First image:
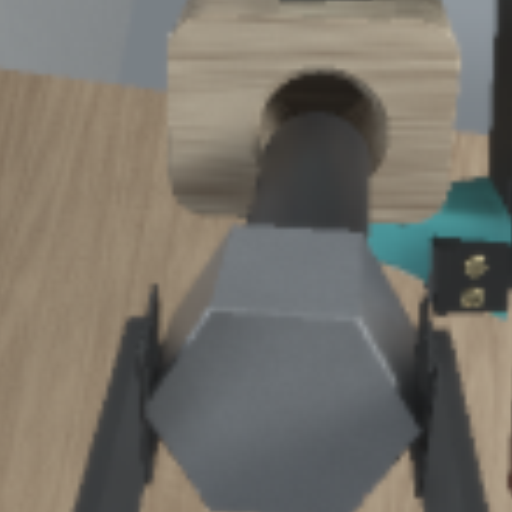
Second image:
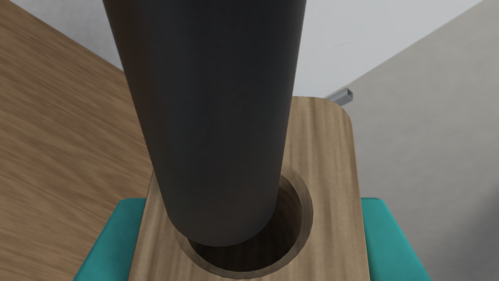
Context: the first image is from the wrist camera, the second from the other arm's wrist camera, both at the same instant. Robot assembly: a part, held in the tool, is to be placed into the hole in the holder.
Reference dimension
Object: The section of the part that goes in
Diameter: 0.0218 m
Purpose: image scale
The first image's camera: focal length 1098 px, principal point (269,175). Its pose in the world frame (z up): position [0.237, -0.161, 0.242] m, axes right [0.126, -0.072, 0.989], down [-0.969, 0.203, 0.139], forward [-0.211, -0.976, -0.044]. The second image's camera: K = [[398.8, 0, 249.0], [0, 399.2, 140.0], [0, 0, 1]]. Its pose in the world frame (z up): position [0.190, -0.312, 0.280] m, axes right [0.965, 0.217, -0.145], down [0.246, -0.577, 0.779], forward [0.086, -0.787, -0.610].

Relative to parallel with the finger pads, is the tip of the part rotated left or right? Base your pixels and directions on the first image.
Right

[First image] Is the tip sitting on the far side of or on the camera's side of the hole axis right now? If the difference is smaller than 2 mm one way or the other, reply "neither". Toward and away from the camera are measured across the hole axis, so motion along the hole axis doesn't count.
Far side

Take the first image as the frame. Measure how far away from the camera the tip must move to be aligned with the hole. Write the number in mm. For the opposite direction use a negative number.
-4.1

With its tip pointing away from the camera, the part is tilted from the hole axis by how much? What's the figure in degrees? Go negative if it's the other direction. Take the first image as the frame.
+1

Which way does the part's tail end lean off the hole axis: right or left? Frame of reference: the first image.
Left

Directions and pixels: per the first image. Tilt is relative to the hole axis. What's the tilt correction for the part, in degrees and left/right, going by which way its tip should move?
2° left
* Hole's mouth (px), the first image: (319,133)
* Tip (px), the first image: (316,162)
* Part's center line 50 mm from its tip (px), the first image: (300,279)
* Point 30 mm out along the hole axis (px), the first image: (317,195)
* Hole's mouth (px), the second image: (242,207)
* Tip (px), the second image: (220,193)
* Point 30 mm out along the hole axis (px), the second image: (239,115)
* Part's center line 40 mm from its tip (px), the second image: (208,18)
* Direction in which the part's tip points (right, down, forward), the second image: [-0.02, 0.61, 0.79]
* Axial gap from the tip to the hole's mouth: 5.3 mm
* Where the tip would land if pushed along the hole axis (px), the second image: (222,205)
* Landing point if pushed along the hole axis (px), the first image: (317,152)

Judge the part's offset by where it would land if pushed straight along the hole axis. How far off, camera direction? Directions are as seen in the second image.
0.8 mm too far from the camera.

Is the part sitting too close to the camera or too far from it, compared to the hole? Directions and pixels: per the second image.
Too far

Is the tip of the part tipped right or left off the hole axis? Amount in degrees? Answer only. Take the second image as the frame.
Left, 1°
